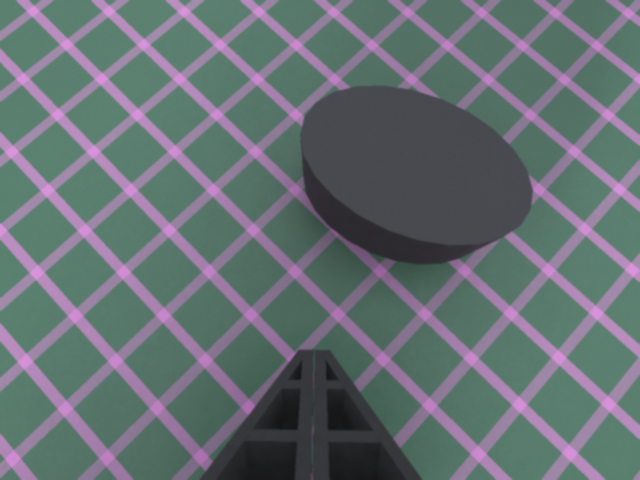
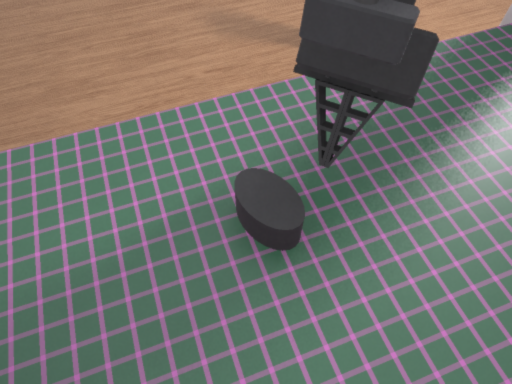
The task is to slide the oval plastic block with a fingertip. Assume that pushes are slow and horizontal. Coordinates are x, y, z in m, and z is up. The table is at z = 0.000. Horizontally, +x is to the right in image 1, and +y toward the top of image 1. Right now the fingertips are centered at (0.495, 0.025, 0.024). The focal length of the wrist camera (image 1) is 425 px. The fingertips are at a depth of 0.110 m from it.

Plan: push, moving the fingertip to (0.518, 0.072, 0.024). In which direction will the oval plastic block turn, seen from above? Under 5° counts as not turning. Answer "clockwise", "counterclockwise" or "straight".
straight

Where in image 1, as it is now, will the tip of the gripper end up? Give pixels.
(396, 201)

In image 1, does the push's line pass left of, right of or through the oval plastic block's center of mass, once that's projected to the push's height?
Through it

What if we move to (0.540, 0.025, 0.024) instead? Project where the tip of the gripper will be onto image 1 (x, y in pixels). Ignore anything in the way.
(487, 377)
